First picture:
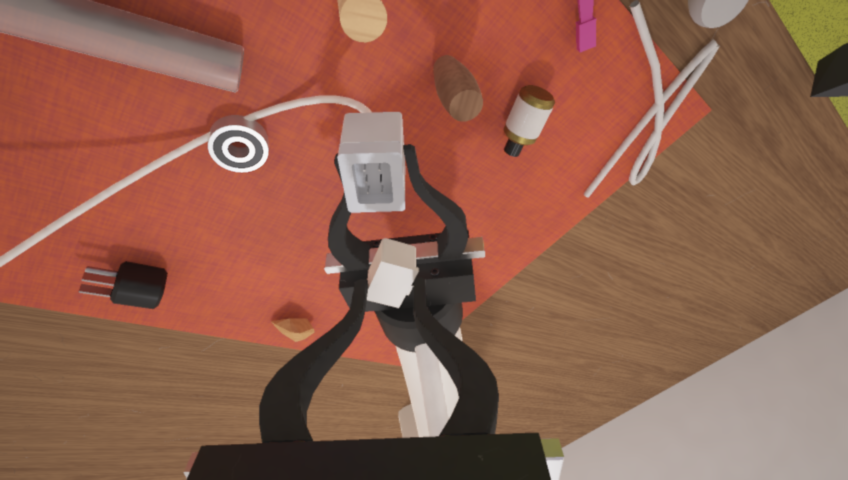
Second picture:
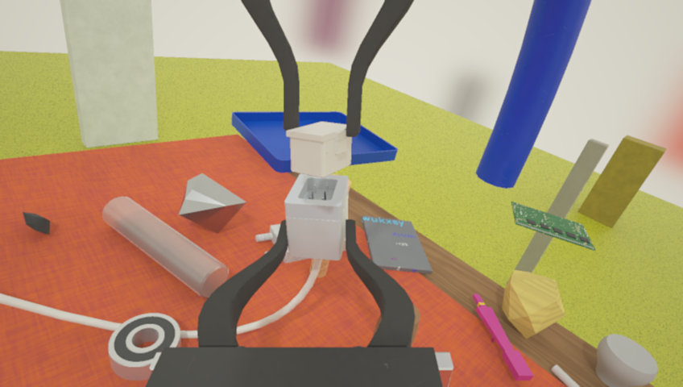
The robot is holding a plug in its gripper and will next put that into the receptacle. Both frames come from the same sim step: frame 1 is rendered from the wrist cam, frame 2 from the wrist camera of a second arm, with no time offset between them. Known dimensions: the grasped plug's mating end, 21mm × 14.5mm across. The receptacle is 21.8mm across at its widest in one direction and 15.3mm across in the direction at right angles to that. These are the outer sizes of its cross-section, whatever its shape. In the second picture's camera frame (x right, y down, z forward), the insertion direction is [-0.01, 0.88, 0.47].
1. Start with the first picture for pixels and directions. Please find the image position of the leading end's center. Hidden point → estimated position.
(391, 259)
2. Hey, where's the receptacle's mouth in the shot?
(373, 184)
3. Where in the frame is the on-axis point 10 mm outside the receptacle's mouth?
(372, 200)
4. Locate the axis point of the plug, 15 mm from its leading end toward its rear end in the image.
(390, 285)
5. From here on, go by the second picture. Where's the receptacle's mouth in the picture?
(318, 188)
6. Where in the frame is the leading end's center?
(322, 167)
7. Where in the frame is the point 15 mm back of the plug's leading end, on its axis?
(321, 128)
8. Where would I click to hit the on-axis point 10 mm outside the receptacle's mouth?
(318, 168)
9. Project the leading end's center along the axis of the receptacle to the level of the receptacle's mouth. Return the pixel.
(323, 215)
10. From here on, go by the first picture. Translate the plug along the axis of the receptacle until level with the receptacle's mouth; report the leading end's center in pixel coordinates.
(392, 223)
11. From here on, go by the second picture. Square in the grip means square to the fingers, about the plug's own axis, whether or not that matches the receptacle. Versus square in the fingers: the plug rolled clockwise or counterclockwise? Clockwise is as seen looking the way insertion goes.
clockwise
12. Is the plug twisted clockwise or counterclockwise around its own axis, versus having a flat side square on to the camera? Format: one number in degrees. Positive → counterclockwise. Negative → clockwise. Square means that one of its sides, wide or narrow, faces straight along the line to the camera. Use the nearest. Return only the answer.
-33
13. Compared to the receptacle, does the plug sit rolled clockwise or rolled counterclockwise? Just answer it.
clockwise
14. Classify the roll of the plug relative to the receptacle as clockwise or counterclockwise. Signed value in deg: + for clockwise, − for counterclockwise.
23
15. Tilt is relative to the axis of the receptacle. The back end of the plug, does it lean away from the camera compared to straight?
Yes
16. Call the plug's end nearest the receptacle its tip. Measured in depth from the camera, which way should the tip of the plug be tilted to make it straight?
Away from the camera
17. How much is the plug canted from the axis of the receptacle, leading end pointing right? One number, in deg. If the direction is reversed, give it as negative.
-1
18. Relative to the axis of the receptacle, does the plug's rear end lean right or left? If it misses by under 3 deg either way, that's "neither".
neither
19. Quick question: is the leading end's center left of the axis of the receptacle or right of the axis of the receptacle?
right
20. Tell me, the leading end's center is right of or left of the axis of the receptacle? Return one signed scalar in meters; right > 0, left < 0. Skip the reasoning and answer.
0.0017
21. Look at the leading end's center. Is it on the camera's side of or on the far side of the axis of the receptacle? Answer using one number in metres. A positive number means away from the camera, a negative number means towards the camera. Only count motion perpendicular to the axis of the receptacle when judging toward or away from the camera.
-0.0242
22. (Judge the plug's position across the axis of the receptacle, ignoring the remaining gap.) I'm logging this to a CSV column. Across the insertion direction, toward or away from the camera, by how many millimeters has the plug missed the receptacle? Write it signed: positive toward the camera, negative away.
24.2
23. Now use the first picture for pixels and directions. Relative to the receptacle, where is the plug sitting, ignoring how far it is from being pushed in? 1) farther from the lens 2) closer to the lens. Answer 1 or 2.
1
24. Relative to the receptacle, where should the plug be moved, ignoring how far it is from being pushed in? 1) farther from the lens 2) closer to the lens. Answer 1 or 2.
2
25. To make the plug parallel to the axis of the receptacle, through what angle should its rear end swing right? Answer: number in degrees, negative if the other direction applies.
1
